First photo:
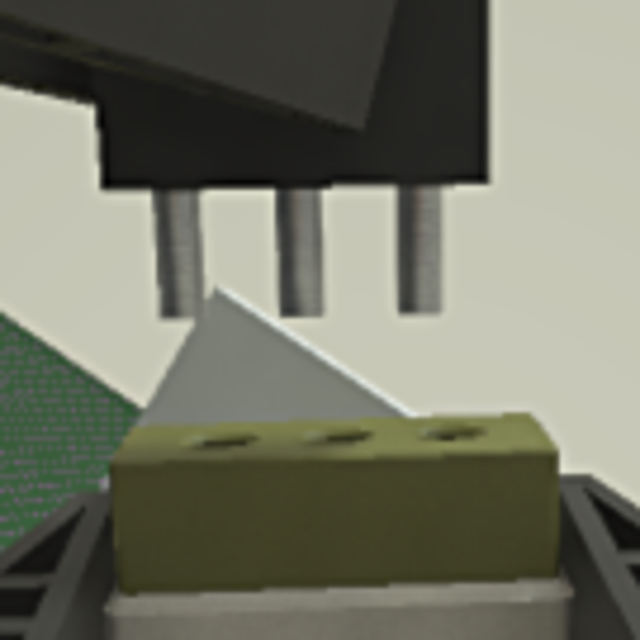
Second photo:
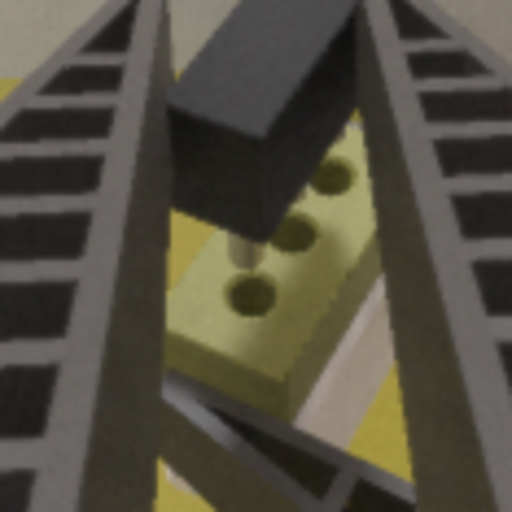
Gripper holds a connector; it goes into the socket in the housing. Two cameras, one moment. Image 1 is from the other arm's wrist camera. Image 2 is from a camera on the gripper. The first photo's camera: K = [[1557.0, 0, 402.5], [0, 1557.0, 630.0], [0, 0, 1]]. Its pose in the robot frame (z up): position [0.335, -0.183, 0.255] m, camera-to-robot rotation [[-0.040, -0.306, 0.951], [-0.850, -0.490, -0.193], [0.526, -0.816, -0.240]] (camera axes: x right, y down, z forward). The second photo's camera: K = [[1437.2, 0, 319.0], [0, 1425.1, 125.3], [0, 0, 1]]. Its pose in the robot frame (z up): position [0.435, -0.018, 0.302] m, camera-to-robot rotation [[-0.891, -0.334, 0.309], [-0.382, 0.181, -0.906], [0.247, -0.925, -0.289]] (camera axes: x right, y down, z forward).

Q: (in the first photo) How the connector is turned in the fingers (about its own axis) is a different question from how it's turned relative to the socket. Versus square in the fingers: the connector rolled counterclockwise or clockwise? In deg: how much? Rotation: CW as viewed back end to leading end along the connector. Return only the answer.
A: clockwise, 30 deg
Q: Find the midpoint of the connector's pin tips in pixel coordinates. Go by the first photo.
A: x=302, y=315
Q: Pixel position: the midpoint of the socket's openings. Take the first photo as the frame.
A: x=334, y=436
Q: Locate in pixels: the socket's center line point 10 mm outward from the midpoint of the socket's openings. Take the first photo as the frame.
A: x=330, y=339
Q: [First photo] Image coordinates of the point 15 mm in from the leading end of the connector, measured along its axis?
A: x=296, y=161
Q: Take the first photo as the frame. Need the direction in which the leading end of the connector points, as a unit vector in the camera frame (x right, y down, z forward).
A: [0.02, 0.95, 0.31]
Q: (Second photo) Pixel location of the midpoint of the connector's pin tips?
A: x=289, y=192
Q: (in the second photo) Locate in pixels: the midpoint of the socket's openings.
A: x=292, y=232
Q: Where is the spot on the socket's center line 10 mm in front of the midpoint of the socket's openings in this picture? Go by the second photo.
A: x=291, y=187
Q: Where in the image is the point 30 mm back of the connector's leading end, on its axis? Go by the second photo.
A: x=286, y=29
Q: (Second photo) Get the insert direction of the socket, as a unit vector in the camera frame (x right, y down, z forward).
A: [0.00, 0.68, 0.74]
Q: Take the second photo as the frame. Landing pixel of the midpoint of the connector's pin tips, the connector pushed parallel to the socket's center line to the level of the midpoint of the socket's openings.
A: x=291, y=249
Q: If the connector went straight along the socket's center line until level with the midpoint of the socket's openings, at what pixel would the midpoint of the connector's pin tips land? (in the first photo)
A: x=307, y=439
